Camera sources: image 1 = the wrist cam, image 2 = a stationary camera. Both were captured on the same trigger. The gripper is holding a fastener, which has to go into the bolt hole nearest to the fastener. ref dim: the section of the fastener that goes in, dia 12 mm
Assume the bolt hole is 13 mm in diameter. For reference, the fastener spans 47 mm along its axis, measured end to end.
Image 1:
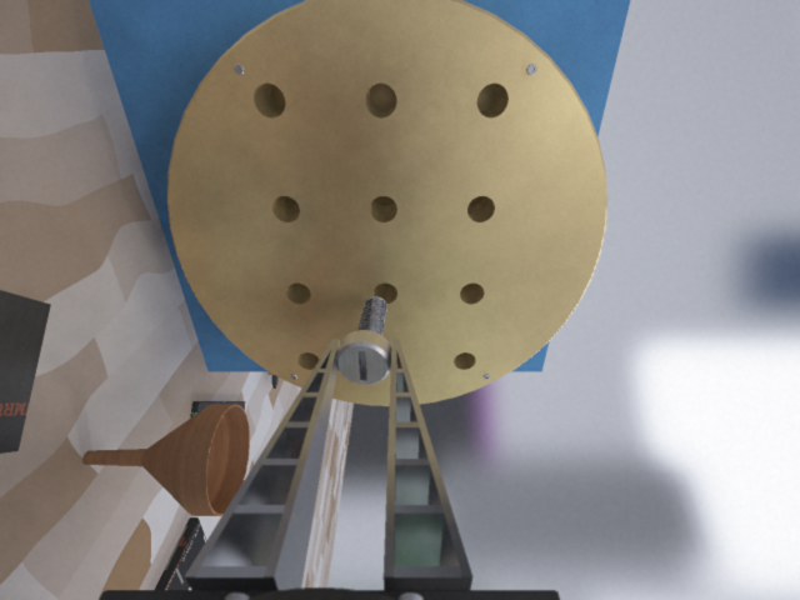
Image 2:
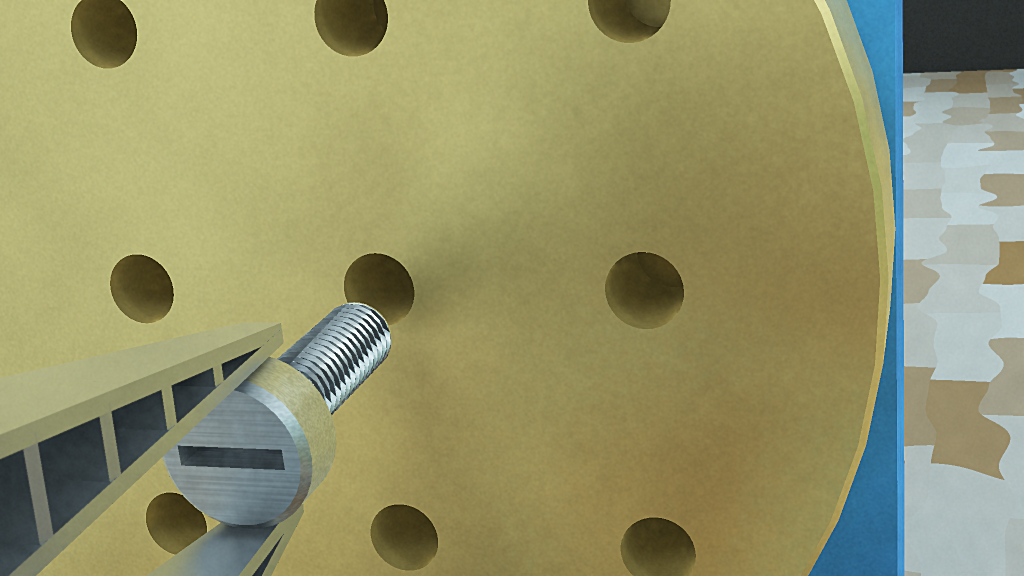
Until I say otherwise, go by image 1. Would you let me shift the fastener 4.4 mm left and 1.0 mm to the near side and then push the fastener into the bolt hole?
No. That move goes the wrong way. Tilt the fastener's back end 4° right, pivoting on its leading end. Move the fastener 4.4 mm right and 1.0 mm to the near side. Then guide it straight in.
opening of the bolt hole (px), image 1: (385, 293)
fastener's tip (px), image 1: (375, 306)
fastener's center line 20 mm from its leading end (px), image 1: (371, 328)
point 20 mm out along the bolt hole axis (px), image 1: (384, 314)
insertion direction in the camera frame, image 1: [0.00, -0.52, 0.86]
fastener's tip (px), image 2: (359, 334)
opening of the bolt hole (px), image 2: (378, 289)
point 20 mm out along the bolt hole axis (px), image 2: (332, 323)
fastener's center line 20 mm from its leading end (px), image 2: (310, 381)
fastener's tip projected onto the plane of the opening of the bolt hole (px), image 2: (384, 314)
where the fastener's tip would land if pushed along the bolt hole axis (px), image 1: (377, 294)
